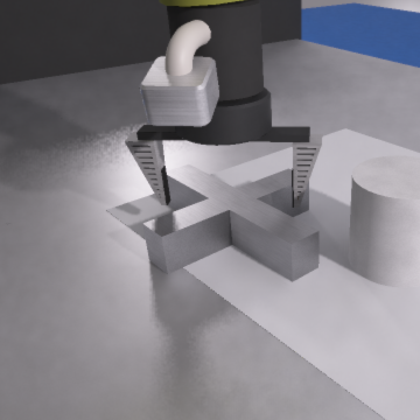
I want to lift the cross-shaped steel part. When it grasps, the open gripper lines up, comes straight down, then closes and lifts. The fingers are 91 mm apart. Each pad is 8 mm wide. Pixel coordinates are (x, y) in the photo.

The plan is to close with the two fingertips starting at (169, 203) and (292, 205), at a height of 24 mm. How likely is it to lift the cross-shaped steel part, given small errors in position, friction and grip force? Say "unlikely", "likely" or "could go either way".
likely
